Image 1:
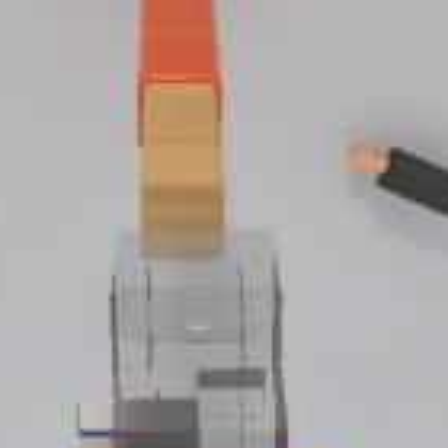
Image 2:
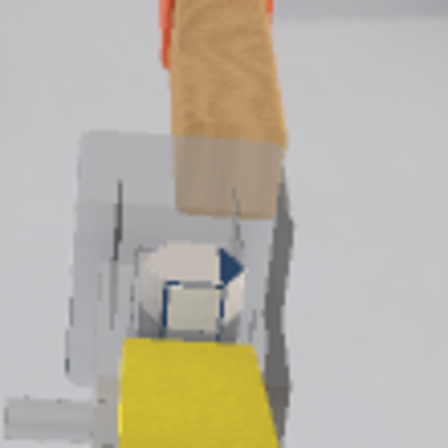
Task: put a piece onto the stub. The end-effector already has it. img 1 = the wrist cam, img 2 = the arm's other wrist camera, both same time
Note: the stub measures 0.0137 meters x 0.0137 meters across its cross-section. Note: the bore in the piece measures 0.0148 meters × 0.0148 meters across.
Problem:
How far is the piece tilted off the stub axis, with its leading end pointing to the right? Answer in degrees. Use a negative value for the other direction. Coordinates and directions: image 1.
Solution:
0
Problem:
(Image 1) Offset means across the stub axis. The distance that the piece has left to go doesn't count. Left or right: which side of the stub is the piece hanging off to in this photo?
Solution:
right
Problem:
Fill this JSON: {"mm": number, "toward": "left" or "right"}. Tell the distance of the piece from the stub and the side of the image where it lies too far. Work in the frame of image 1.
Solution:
{"mm": 1.6, "toward": "right"}
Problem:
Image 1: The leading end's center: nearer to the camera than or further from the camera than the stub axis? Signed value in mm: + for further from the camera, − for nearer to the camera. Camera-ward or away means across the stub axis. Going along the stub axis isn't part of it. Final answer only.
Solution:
+7.7
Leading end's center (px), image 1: (194, 299)
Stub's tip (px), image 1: (182, 223)
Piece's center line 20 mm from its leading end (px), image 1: (196, 363)
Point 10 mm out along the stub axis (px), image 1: (182, 250)
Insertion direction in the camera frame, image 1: [0.00, -0.54, 0.84]
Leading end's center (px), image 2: (173, 224)
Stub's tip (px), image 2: (230, 172)
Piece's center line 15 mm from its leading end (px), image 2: (176, 284)
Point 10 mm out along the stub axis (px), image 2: (234, 207)
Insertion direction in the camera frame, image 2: [0.00, -0.54, 0.84]
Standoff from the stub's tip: 12.4 mm
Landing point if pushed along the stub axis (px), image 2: (171, 180)
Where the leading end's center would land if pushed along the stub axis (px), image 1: (193, 264)
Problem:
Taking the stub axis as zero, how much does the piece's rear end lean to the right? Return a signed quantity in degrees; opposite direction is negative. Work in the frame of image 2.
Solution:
0
